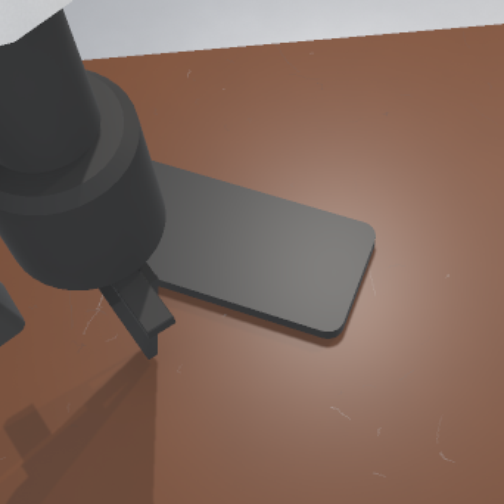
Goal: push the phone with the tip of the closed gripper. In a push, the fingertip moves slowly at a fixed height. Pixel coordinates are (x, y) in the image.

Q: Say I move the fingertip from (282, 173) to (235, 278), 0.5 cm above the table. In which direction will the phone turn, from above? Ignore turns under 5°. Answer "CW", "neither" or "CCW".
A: CW
